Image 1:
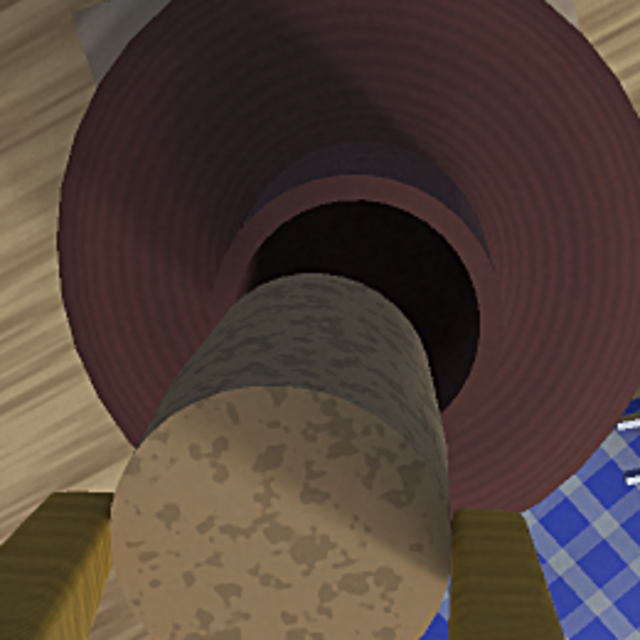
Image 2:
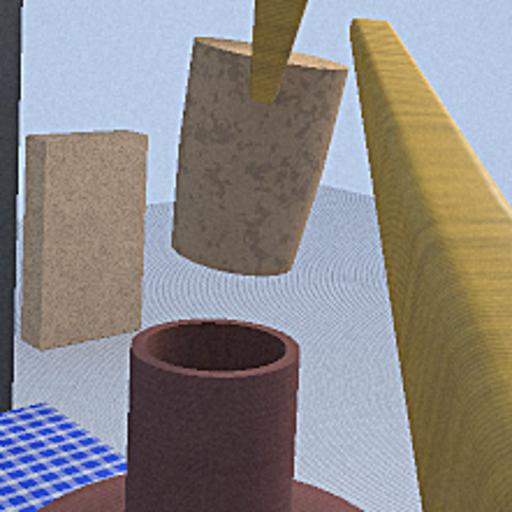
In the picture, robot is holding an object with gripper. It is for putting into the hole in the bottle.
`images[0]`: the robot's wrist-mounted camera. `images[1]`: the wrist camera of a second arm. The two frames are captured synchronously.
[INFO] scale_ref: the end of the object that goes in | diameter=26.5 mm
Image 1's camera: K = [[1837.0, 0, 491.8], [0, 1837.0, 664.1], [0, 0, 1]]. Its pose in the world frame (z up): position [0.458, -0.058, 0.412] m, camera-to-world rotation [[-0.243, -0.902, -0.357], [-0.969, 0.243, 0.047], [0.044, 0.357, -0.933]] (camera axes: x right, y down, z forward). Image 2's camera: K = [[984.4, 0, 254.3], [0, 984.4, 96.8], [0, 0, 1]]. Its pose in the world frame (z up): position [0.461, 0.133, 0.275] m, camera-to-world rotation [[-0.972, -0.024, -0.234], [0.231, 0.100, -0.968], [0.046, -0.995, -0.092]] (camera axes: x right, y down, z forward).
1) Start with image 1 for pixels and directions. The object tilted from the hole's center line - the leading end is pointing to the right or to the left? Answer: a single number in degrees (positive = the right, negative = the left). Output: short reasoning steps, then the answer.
Leading end at (317, 383)
30 mm back along its center line: (289, 508)
If it were straight, that would be at (301, 459)
The difference has a component of 14.1 px to the left
At about 11.78 px/mm, that's 14.1 / 11.78 = 1.2 mm
Its back end leans asin(1.2 / 30) = 2° that way, so its leading end points to the right
Final answer: 2
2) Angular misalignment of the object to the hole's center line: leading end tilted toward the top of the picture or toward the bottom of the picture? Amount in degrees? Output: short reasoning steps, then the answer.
Leading end at (317, 383)
30 mm back along its center line: (289, 508)
If it were straight, that would be at (301, 459)
The difference has a component of 49.7 px toward the bottom of the picture
At about 11.38 px/mm, that's 49.7 / 11.38 = 4.4 mm
Its back end leans asin(4.4 / 30) = 8° that way, so its leading end points toward the top of the picture
Final answer: 8 degrees up
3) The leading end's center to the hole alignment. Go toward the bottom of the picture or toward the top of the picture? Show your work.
Leading end at (317, 383), hole at (357, 325)
Gap along the axis ≈ 18.6 mm
Pushed straight in, it lands at (325, 347)
Its miss has a component of 21.8 px toward the bottom of the picture
Scale that way ≈ 9.14 px/mm
Offset = 21.8 / 9.14 = 2.4 mm
Final answer: up
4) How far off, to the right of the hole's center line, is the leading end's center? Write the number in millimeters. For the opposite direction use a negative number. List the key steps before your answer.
Leading end at (317, 383), hole at (357, 325)
Gap along the axis ≈ 18.6 mm
Pushed straight in, it lands at (325, 347)
Its miss has a component of 33.2 px to the left
Scale that way ≈ 9.18 px/mm
Offset = 33.2 / 9.18 = 3.6 mm
Final answer: -3.6
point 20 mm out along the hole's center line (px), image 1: (352, 362)
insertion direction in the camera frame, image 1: [-0.04, -0.36, 0.93]
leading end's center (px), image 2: (231, 254)
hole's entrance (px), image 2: (215, 345)
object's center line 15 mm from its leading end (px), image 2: (247, 175)
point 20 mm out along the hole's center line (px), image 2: (220, 241)
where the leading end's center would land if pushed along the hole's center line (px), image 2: (227, 352)
